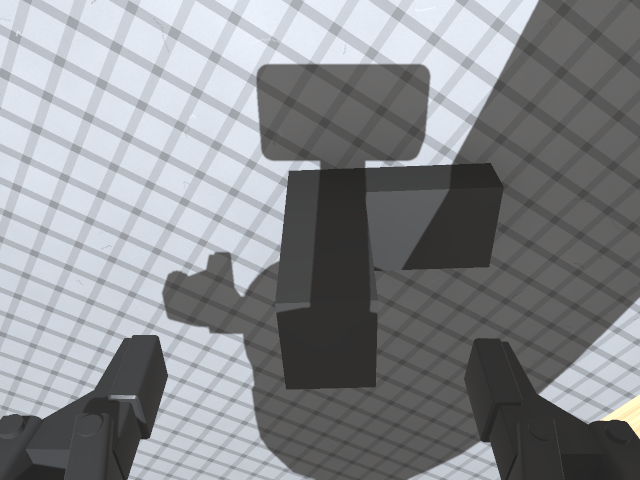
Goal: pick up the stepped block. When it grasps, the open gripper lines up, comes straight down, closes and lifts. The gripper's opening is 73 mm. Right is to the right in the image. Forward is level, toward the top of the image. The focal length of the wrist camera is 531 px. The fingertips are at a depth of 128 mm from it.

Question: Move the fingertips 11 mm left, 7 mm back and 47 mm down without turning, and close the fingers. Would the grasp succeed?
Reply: Yes
